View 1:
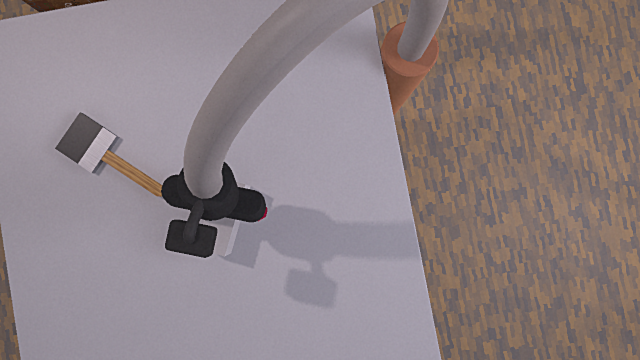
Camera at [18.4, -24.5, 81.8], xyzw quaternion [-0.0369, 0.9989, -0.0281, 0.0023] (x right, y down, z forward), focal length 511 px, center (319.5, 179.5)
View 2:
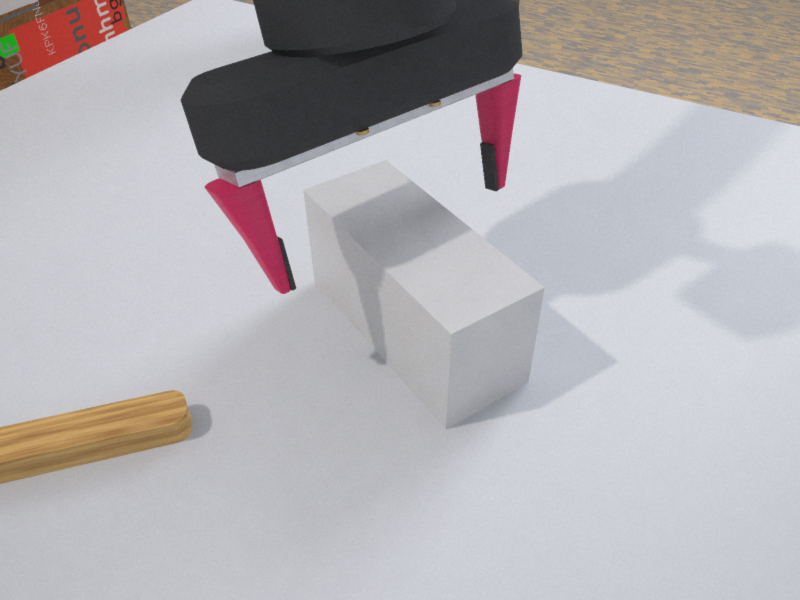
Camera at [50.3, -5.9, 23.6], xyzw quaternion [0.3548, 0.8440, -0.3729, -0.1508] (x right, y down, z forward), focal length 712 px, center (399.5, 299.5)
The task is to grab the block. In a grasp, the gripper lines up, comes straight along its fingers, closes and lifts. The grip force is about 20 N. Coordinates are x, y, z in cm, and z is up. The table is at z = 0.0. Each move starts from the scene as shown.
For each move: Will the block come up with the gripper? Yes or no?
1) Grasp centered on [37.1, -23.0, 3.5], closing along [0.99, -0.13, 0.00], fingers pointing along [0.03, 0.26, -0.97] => No
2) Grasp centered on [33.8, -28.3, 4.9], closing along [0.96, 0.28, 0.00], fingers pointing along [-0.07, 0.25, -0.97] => No
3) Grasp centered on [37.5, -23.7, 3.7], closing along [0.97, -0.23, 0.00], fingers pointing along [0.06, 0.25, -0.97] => No
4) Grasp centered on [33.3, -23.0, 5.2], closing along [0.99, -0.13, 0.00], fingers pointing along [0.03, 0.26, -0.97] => Yes
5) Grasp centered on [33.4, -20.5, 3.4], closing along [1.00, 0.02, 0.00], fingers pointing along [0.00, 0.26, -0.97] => Yes
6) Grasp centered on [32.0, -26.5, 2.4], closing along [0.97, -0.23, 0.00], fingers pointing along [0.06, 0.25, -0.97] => Yes
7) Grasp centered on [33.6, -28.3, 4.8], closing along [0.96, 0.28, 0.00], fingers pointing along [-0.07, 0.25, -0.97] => No
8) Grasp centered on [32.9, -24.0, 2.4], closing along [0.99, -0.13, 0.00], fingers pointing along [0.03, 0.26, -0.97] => Yes
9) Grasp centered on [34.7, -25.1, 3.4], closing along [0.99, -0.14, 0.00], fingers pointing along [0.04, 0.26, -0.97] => Yes
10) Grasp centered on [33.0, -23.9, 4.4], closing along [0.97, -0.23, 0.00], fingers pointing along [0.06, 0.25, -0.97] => Yes
